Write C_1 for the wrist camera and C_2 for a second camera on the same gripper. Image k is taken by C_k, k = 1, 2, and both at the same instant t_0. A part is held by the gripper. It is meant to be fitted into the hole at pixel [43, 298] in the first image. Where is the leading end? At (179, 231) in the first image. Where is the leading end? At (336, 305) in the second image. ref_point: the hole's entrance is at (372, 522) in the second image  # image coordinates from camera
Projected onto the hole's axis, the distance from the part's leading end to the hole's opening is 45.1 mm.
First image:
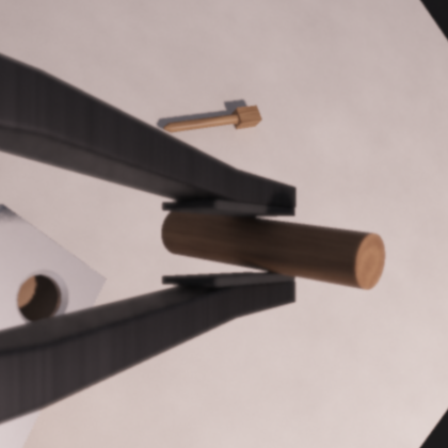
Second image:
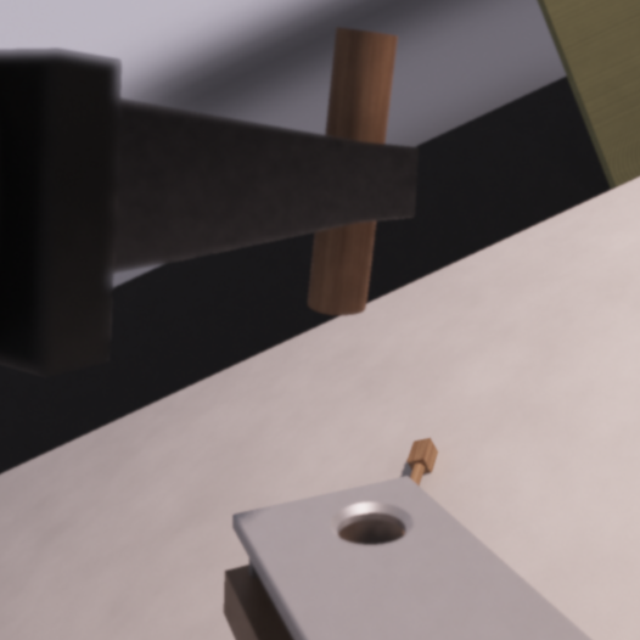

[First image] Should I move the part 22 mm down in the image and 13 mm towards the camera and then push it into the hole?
Not yet. Swing the part's tail end 7.1° up in the image and 2.8° away from the camera, pivoting on its leading end. Then make that move, and guide it straight in.
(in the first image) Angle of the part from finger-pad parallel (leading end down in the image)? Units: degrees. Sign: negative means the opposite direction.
-7.0
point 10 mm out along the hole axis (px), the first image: (64, 300)
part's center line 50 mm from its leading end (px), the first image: (311, 252)
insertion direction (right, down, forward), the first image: [-0.89, -0.01, 0.46]
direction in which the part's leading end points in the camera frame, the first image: [-0.85, -0.14, 0.50]
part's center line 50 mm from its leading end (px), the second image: (358, 109)
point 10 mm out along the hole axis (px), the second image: (373, 480)
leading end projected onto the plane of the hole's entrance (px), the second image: (330, 477)
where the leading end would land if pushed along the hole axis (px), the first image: (79, 232)
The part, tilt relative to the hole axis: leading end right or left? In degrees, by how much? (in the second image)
left, 4.1°
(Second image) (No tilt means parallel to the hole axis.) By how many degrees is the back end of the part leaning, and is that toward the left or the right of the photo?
4.1°, toward the right.
